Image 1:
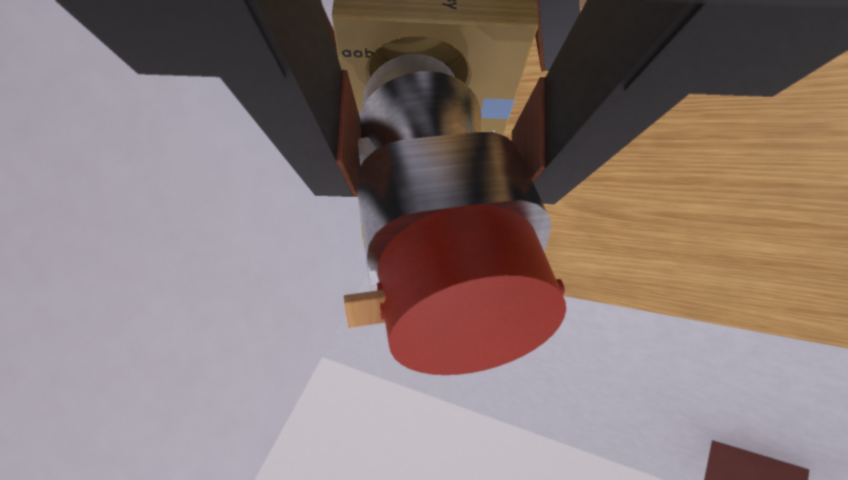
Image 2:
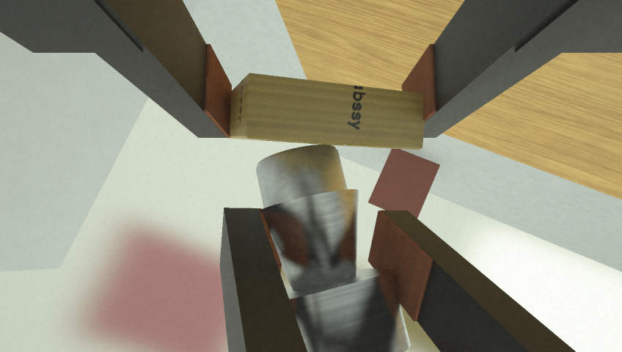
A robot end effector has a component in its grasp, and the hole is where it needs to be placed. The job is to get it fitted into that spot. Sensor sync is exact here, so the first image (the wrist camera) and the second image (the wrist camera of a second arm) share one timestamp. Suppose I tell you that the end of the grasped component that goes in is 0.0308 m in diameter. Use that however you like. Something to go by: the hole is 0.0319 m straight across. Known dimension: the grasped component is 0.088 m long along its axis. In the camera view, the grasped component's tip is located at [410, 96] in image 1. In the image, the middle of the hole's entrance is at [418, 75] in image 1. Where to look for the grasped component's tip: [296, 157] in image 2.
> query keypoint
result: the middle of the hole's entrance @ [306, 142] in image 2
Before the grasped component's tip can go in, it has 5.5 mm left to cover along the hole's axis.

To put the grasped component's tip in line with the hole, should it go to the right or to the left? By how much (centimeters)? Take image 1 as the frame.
0.23 cm right
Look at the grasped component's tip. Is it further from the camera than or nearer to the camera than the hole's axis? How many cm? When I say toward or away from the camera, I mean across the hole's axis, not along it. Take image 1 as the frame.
0.33 cm further
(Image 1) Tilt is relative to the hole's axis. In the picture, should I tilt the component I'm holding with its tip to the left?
No
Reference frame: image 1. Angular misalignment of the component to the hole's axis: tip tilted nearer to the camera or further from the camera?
Further
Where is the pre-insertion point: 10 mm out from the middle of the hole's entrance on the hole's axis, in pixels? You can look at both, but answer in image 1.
[417, 101]
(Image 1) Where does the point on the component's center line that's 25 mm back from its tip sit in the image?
[424, 144]
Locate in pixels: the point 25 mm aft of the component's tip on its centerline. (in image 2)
[311, 224]
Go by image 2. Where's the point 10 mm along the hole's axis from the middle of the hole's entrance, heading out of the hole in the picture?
[304, 170]
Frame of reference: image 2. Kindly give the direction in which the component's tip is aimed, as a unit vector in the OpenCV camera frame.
[-0.22, -0.96, 0.17]
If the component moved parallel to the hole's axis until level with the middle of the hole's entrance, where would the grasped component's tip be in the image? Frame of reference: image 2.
[297, 142]
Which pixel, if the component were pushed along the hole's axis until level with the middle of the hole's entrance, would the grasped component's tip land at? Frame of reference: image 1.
[410, 82]
